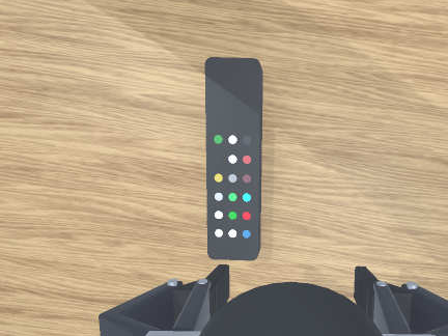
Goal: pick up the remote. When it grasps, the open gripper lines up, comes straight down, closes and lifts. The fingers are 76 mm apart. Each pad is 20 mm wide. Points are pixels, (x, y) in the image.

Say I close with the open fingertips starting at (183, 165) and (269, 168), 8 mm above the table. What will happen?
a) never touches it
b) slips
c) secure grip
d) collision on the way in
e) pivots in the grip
c
